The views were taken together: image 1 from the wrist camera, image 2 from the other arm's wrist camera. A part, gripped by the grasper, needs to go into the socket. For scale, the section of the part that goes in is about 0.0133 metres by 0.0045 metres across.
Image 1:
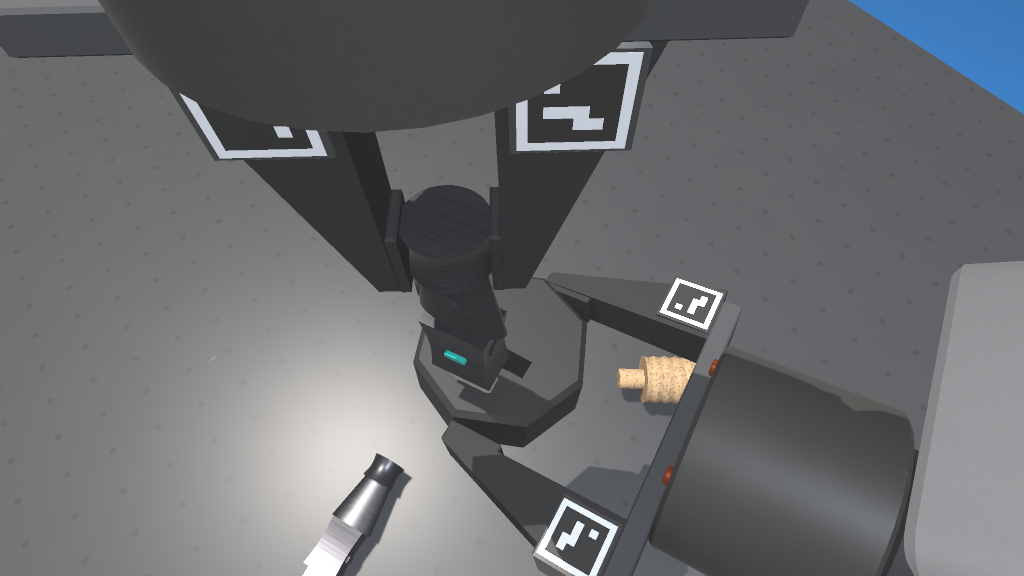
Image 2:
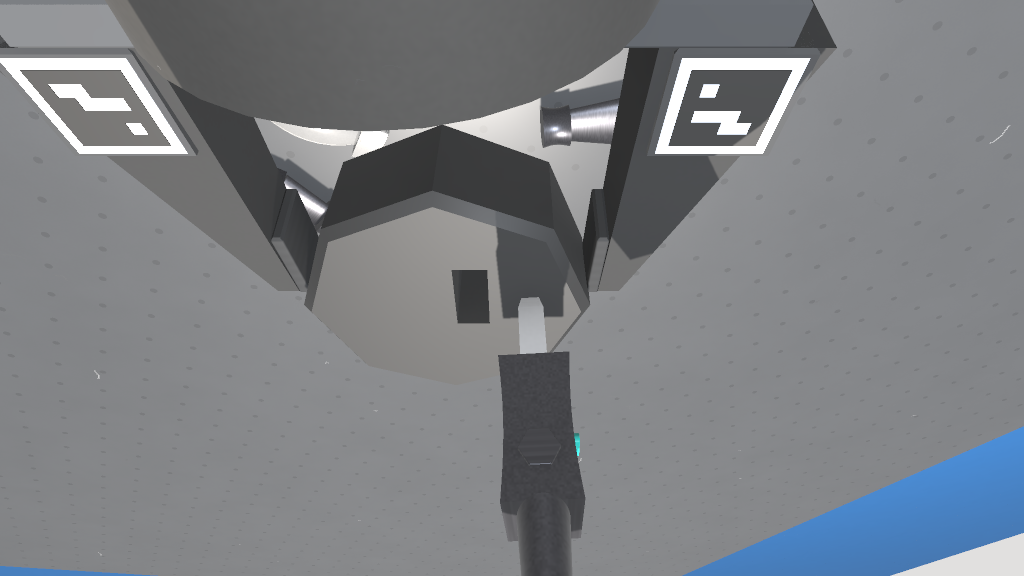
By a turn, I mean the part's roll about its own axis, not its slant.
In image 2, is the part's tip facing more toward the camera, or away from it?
Away
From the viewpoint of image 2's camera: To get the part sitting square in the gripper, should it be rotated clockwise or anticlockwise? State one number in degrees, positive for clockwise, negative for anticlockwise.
-28
